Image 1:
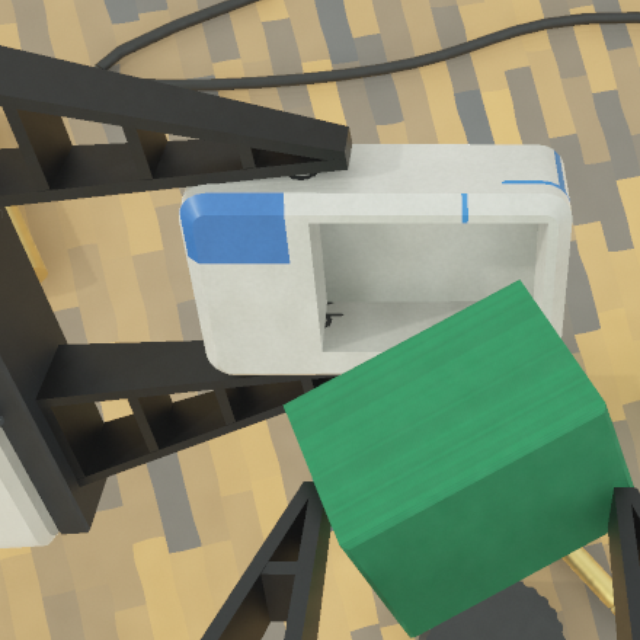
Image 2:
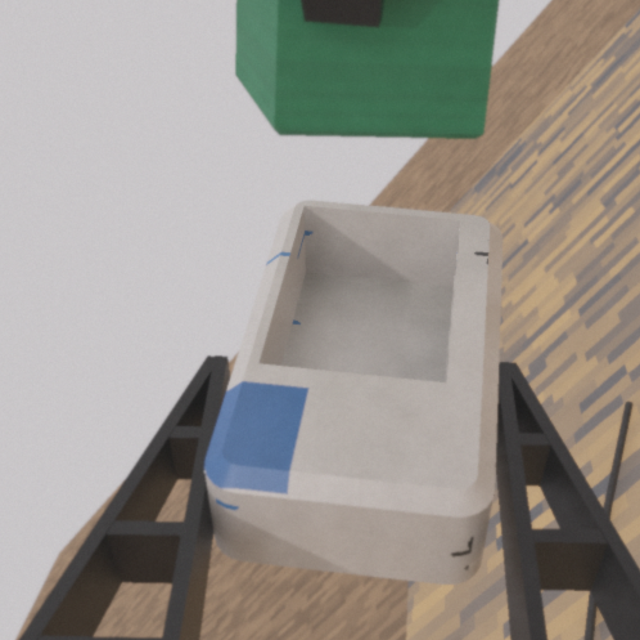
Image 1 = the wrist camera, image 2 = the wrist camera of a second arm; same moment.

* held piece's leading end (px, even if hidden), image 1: (430, 395)
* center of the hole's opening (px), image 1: (430, 290)
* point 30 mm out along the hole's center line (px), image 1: (431, 425)
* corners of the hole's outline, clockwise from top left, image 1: (308, 223), (548, 222), (538, 350), (322, 352)
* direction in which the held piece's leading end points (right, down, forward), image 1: [-0.38, -0.67, 0.64]
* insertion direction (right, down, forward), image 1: [-0.05, -0.71, 0.70]
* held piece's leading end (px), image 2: (346, 107)
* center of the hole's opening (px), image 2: (368, 285)
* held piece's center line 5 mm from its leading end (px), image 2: (349, 64)
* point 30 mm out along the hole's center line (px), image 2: (374, 90)
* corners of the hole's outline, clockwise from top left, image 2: (304, 205), (460, 220), (446, 382), (258, 363)
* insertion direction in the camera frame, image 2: [-0.03, 0.72, 0.69]
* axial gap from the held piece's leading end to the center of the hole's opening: 28 mm
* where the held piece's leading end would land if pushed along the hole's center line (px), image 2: (345, 283)
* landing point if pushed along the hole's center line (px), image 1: (429, 272)
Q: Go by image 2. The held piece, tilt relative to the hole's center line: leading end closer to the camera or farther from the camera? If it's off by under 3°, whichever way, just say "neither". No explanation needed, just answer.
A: closer
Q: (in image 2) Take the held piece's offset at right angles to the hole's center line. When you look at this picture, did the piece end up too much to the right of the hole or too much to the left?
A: left
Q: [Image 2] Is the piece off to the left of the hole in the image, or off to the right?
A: It's off to the left.
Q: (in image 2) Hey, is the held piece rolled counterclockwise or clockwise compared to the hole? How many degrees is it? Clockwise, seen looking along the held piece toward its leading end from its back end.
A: 19.8° counterclockwise
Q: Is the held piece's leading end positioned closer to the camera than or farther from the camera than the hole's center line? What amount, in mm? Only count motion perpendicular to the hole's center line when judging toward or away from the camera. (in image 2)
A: 0 mm
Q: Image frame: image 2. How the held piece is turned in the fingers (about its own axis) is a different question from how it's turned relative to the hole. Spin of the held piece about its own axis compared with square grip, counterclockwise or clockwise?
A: counterclockwise
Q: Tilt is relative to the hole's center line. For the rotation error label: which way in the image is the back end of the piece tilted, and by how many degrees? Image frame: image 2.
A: Right, 2.5°
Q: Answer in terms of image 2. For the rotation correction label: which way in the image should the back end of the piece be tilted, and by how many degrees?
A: Left, 2.5°
